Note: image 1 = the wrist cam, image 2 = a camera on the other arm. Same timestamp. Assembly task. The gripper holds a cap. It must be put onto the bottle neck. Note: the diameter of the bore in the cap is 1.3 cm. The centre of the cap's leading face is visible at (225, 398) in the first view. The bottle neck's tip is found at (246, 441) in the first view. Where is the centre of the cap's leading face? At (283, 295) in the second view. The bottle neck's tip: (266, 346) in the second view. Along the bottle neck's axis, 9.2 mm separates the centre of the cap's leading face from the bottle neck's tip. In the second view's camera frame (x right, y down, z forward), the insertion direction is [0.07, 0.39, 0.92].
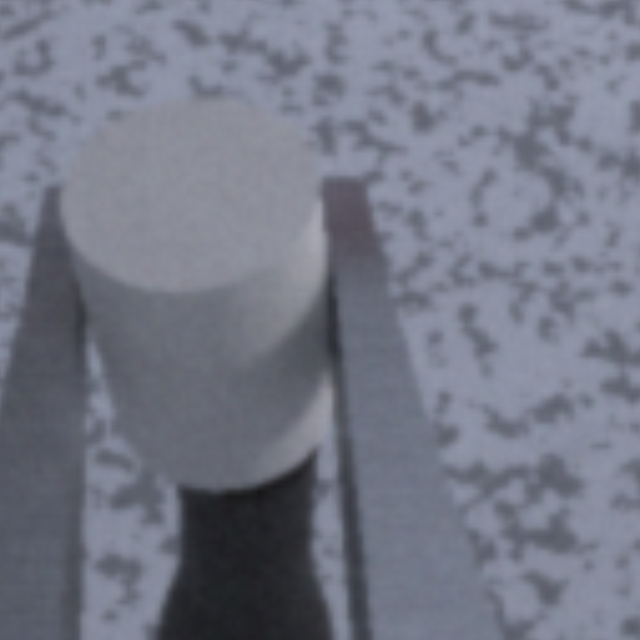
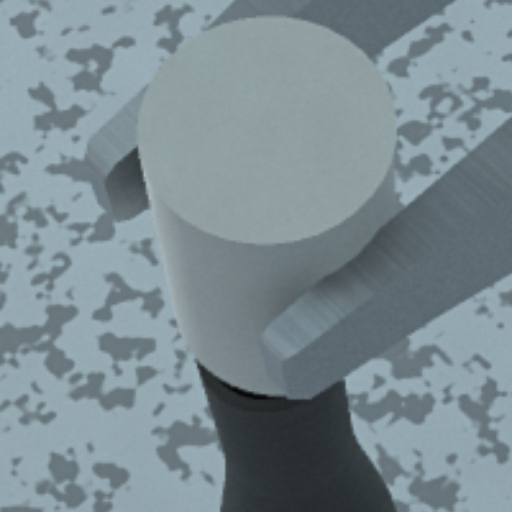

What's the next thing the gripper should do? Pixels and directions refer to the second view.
Swing the cap's tail end 3° left and 4° away from the camera, pivoting on its bottom. Shift the cap 2.3 mm left and 0.8 mm away from the camera. Then guide it straight on.
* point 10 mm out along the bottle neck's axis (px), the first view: (247, 376)
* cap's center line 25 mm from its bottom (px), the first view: (190, 199)
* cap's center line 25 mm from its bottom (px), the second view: (267, 135)
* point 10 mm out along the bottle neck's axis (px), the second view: (253, 288)
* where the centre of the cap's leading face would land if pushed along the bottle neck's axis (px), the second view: (294, 349)
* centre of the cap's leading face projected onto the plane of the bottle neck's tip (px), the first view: (225, 457)
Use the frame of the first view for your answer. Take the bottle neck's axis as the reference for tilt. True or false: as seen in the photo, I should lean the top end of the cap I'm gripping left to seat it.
False
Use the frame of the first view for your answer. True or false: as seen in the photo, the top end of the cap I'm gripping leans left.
True
